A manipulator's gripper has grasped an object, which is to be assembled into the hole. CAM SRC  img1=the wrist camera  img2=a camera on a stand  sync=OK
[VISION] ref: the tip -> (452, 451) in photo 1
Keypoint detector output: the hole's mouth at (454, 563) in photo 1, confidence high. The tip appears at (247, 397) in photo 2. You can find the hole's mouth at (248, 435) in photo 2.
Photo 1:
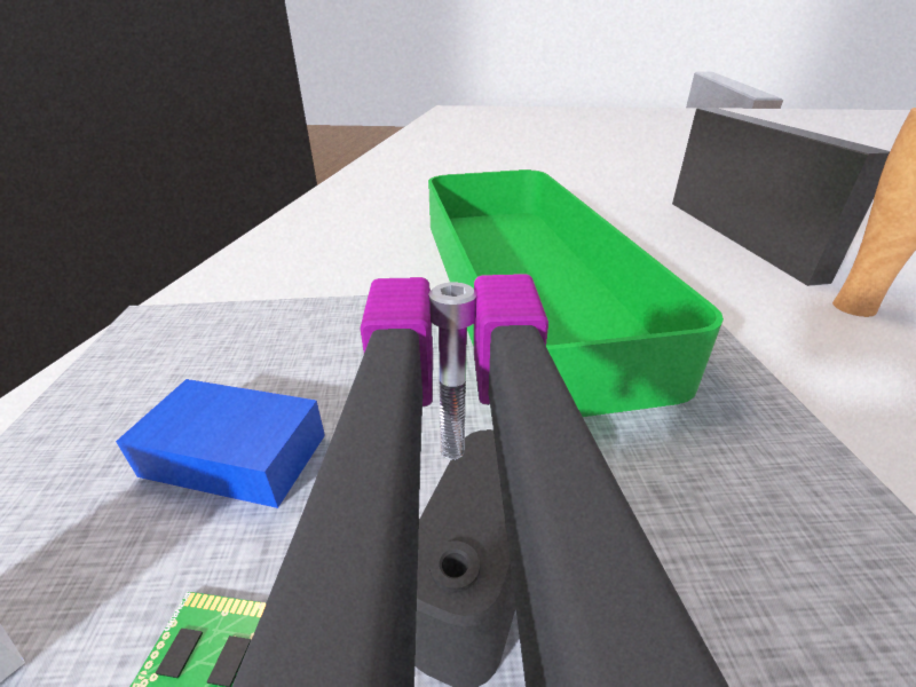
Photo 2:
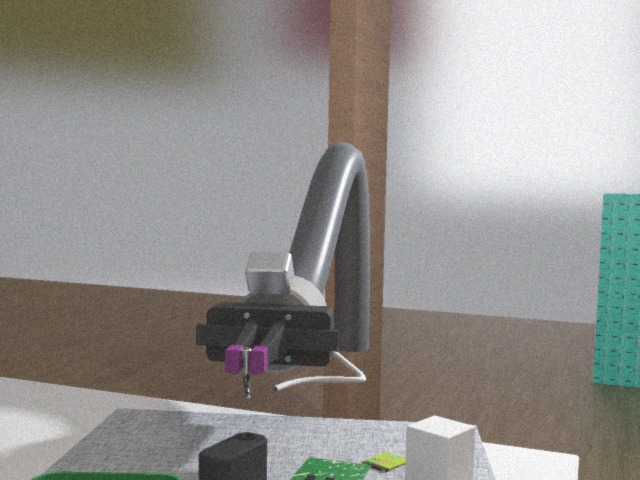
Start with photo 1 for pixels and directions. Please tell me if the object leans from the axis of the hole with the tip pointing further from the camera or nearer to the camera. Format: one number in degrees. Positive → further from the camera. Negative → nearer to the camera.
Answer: -3

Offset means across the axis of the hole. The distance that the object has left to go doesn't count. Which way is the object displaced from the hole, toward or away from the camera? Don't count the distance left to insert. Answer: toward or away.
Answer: away

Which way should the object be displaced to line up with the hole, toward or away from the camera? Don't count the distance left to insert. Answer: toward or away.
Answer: toward

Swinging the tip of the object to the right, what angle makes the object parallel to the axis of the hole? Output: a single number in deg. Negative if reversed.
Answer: 1

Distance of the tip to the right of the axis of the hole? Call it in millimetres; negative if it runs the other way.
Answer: 0.0
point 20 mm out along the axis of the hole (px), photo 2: (248, 408)
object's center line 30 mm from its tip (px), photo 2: (246, 356)
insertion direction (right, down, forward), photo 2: [-0.02, 0.99, 0.10]
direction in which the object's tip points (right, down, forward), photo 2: [0.01, 0.99, 0.15]
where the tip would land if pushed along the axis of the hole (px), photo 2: (246, 437)
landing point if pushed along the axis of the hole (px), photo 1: (454, 539)
